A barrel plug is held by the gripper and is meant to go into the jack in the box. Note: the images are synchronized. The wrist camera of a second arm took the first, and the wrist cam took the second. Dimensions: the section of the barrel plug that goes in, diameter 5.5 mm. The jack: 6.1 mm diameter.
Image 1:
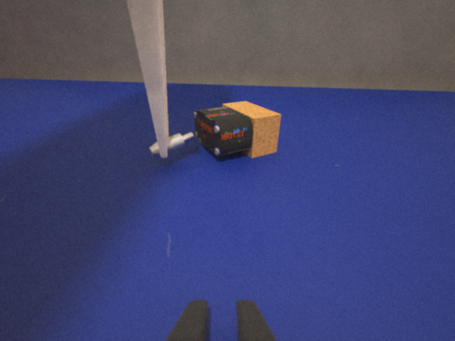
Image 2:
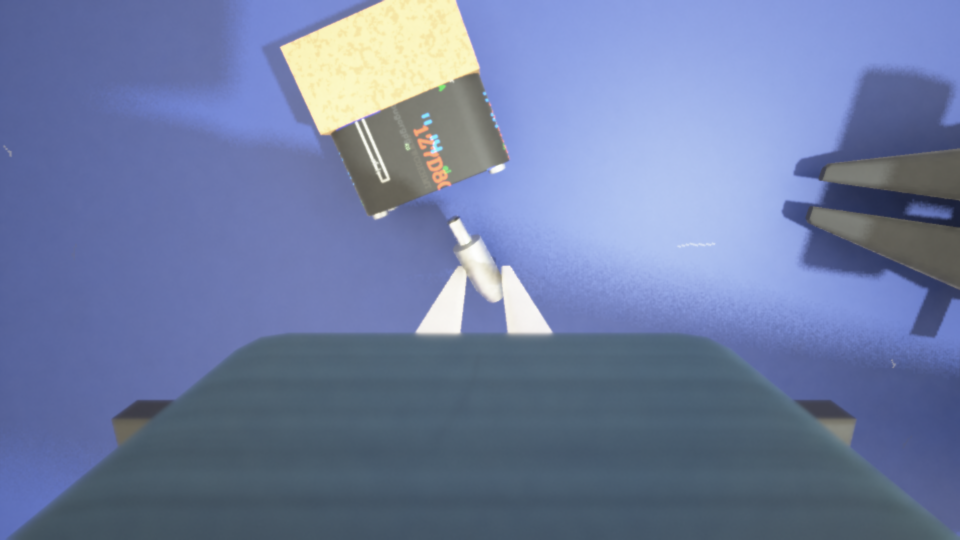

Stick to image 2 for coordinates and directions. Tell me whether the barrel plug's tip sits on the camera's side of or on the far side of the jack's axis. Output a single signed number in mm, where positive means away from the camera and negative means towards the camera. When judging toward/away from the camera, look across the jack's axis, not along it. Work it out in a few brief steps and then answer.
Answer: Image 2: tip at (452, 218), jack at (430, 190)
Image 1: tip at (193, 134), jack at (204, 133)
Let g be the gap along the axis, d the offset away from image 2's camera, and s the offset to the right in image 2
s ≈ 3.7 mm
In image 2 it looks 12.1 mm out along the axis: 1.0 g - 0.05 d = 12.1
In image 1 it looks -0.8 mm across the axis (down is positive): 0.87 d + 0.49 s = -0.8
Solving: g = 11.9 mm, d = -3.0 mm
Answer: -3.0

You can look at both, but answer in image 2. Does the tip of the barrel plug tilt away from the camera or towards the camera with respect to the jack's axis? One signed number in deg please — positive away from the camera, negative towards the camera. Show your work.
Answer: Tip at (452, 218)
30 mm back along its center line: (488, 282)
If it were straight, that would be at (482, 291)
The difference has a component of 3.6 px away from the camera
At about 0.72 px/mm, that's 3.6 / 0.72 = 5.0 mm
Its tail end leans asin(5.0 / 30) = 10° that way, so its tip points towards the camera
Answer: -10

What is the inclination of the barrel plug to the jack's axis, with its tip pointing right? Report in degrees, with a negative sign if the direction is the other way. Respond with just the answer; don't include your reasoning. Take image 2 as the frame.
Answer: -7

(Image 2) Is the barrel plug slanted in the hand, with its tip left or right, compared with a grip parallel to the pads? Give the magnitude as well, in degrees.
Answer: Left, 27 deg

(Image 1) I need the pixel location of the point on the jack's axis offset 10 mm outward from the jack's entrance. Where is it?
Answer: (193, 135)

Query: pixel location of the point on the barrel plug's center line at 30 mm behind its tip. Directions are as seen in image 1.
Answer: (159, 148)

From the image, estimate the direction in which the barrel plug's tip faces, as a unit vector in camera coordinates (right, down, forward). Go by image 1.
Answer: [0.81, -0.43, 0.40]

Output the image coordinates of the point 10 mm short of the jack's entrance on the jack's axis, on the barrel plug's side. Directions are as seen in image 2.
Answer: (440, 216)

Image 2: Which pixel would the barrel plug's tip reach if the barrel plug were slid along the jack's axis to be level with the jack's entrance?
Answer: (439, 187)

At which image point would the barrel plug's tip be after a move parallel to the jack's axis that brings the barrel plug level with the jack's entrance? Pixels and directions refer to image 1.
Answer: (206, 132)
